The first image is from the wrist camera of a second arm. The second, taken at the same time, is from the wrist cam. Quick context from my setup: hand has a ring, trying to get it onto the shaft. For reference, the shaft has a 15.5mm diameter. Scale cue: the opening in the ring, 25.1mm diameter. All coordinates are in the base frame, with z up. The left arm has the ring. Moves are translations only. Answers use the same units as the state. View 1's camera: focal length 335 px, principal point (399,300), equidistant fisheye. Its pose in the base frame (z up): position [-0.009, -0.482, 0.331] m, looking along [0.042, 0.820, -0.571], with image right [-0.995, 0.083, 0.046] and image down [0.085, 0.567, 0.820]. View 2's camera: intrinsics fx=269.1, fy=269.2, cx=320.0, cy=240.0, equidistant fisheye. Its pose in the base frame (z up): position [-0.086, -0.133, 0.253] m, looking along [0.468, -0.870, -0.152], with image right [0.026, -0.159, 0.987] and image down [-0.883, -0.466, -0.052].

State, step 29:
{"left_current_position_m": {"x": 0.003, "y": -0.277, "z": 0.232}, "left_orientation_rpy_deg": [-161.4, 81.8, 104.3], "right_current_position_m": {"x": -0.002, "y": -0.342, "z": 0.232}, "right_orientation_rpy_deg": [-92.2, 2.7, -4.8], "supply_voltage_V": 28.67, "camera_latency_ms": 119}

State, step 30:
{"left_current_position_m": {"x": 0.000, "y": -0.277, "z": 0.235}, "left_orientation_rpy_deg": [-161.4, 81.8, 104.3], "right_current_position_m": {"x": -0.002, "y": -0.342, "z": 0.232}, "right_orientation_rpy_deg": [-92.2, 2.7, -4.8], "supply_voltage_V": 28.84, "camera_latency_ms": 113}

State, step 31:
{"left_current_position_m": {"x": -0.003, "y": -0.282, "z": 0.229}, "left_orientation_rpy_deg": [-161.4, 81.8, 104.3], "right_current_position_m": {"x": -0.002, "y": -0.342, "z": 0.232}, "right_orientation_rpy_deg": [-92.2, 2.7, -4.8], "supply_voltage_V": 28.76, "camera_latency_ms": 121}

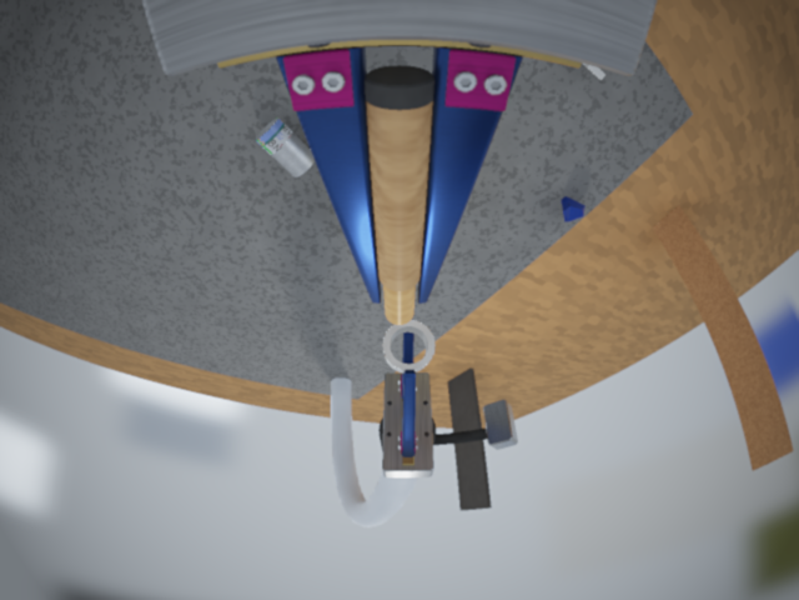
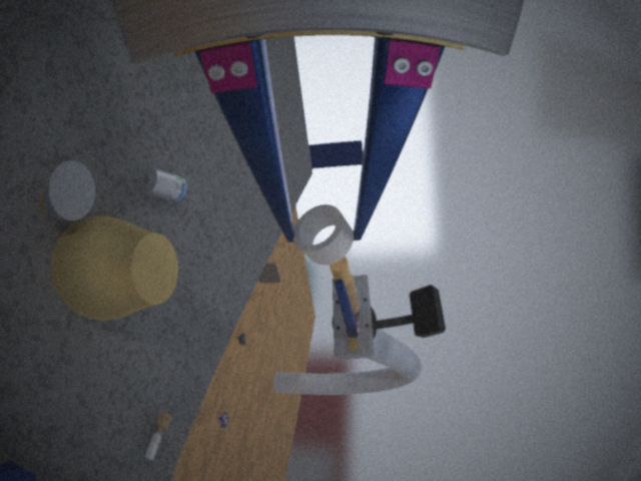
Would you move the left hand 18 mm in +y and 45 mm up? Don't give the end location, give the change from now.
{"x": 0.000, "y": 0.018, "z": 0.045}
